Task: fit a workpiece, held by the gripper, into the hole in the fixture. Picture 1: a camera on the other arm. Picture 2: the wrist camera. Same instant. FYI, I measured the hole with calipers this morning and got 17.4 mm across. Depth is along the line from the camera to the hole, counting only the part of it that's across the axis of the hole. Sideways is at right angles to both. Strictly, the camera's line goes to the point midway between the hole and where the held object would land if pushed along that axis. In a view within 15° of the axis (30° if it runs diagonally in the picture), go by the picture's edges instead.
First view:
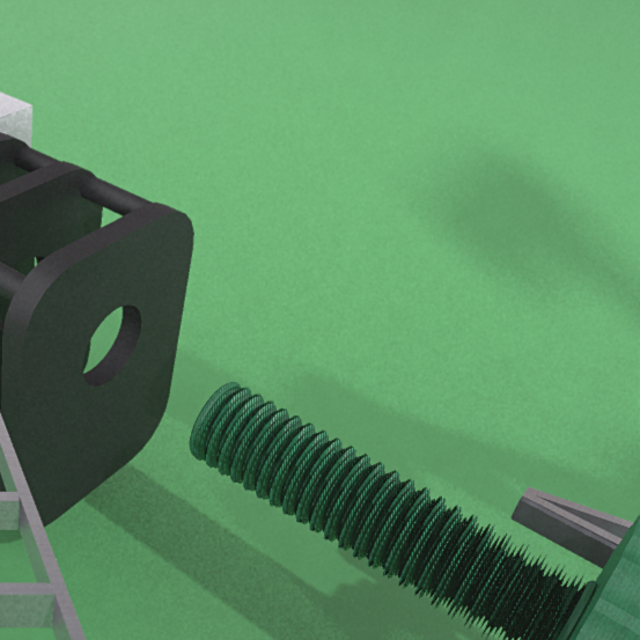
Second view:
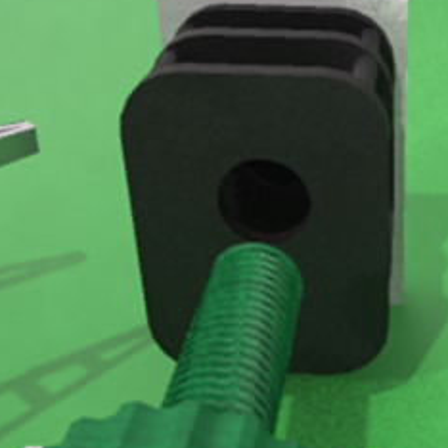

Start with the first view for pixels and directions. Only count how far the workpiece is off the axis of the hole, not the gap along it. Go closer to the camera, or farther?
Closer.

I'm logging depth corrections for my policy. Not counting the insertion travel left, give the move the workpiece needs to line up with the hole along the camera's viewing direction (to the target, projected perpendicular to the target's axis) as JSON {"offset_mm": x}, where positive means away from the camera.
{"offset_mm": -4.0}

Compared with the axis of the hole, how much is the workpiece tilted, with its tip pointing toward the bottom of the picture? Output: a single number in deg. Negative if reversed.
0.0

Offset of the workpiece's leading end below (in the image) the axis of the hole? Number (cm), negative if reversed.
0.21

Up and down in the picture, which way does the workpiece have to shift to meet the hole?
Up
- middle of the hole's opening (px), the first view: (112, 346)
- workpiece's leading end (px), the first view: (213, 418)
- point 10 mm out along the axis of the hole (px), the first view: (154, 370)
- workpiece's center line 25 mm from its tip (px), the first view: (339, 492)
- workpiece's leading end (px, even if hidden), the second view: (256, 282)
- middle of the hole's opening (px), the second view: (264, 202)
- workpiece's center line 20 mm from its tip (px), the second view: (239, 345)
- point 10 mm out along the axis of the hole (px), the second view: (257, 226)
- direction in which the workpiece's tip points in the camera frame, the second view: [-0.03, -0.55, 0.84]
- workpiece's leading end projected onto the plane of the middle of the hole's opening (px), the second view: (273, 224)
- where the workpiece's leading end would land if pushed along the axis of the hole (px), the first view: (115, 360)

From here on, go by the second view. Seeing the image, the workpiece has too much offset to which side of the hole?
The right

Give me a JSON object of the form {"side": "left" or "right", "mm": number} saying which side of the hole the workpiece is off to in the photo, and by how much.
{"side": "right", "mm": 2.7}
